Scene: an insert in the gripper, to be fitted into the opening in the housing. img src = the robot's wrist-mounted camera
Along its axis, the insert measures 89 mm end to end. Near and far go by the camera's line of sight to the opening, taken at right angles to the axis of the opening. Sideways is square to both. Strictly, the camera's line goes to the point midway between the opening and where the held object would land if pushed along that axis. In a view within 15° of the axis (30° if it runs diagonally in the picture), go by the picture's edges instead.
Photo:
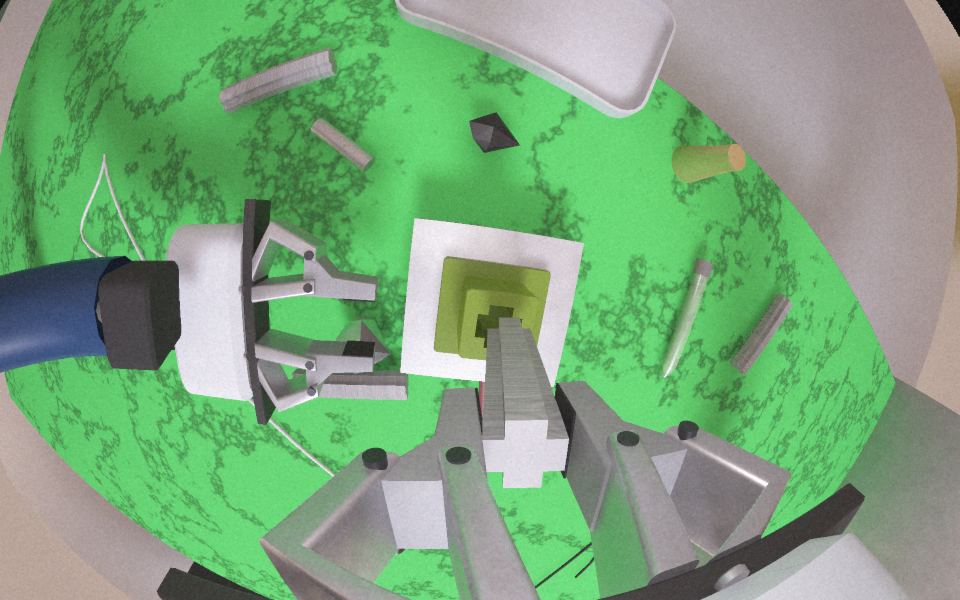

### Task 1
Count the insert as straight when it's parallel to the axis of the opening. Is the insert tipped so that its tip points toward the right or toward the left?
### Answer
Its tip points toward the right.

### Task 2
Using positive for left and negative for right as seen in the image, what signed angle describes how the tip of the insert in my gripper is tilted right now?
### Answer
-5°

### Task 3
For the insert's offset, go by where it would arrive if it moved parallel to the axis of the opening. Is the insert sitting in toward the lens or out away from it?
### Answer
out

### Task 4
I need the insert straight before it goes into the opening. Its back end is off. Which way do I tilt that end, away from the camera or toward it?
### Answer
Away from the camera.

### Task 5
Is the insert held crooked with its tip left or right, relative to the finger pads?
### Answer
right

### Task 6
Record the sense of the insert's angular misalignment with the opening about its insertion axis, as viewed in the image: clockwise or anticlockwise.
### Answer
anticlockwise

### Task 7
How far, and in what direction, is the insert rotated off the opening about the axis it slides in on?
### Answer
9 degrees counterclockwise

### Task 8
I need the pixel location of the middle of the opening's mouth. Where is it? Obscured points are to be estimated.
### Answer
[498, 328]

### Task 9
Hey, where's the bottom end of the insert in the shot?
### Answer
[508, 338]

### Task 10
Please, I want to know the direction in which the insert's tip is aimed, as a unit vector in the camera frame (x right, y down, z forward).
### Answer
[0.06, -0.25, 0.97]

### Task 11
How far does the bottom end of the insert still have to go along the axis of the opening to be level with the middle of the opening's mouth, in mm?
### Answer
12.9 mm

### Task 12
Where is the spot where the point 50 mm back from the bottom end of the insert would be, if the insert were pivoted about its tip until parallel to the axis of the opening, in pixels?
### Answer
[532, 388]

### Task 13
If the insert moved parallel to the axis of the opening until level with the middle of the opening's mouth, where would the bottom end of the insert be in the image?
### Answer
[504, 329]
